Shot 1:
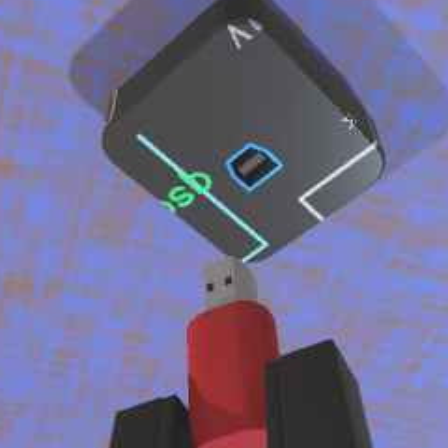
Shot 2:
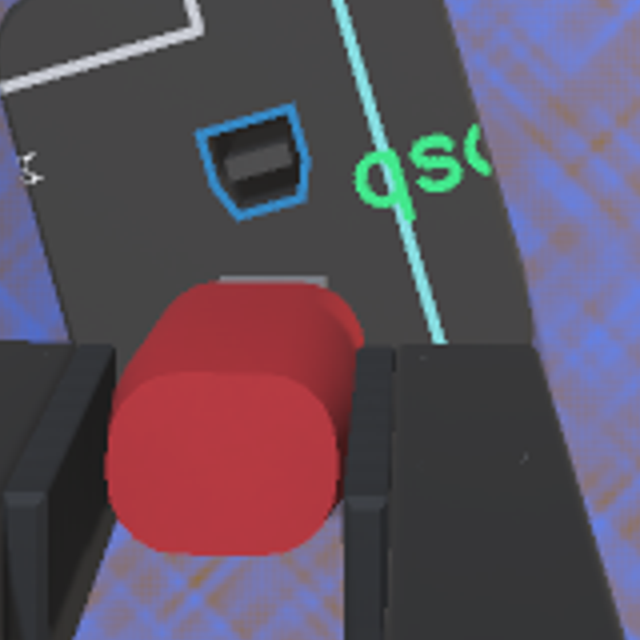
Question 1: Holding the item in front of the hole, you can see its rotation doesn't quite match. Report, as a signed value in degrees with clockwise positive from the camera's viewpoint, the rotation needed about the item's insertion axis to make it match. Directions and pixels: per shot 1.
-16 degrees

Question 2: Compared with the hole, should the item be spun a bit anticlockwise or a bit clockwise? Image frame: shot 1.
anticlockwise

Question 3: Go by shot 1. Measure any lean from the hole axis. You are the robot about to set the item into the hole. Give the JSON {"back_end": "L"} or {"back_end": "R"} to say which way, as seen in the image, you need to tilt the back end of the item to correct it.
{"back_end": "L"}

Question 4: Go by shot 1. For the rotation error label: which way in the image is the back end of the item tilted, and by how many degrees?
Right, 2°

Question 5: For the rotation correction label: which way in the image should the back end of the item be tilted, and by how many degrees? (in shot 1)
Left, 2°

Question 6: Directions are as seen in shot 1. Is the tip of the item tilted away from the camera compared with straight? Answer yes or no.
no

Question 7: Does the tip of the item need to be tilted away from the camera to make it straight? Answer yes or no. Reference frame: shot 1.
yes

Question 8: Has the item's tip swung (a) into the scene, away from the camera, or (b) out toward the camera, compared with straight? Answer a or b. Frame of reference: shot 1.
b

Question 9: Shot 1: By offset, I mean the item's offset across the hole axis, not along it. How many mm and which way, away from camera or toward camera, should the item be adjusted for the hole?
1 mm away from the camera.

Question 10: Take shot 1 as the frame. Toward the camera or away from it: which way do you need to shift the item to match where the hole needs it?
Away

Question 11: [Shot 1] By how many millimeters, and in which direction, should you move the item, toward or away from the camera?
1 mm away from the camera

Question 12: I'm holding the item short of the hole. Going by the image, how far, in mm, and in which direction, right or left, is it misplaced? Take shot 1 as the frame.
6 mm, left
